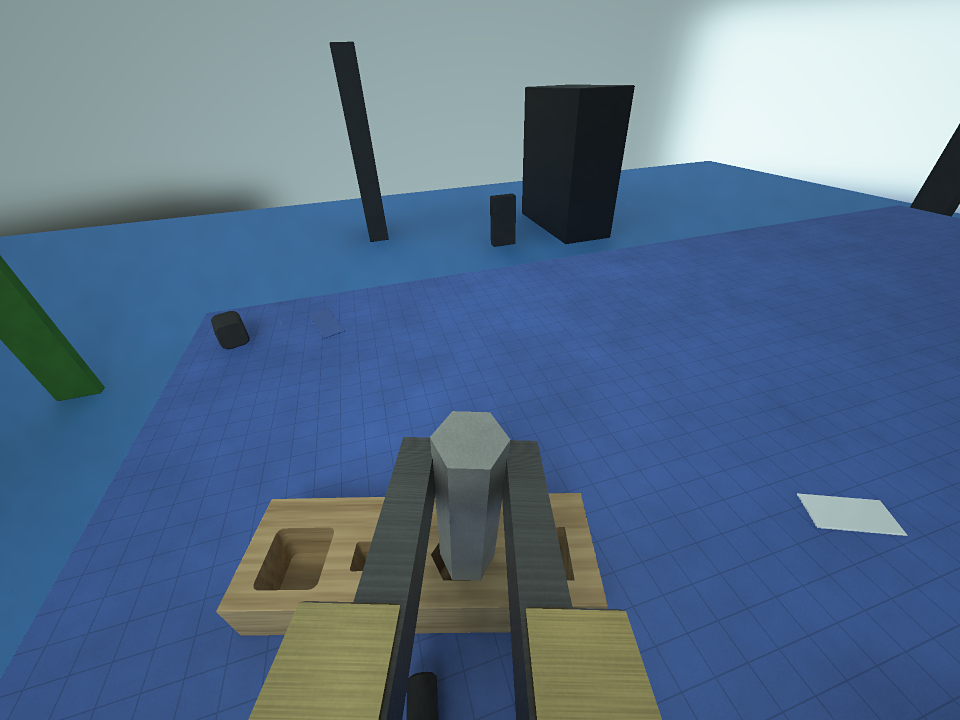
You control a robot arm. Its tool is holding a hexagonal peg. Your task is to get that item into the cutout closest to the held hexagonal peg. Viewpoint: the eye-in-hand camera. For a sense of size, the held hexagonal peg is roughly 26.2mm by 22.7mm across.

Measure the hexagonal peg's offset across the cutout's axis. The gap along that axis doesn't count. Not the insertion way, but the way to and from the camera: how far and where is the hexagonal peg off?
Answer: 1.6 mm too close to the camera

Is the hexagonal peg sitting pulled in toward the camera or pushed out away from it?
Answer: Pulled in toward the camera, 1.6 mm.

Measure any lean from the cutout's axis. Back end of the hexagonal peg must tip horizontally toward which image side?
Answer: Left

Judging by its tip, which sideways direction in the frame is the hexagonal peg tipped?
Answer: Left

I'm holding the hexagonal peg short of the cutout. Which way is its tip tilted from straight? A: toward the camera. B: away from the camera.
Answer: B

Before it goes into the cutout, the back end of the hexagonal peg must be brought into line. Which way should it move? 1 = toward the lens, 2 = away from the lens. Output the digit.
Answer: 2

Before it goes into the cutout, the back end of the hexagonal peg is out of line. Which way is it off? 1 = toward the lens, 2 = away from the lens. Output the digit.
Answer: 1

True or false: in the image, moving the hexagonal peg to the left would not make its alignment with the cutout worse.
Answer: True

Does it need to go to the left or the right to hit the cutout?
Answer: left

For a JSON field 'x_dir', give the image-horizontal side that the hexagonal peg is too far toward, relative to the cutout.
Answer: right
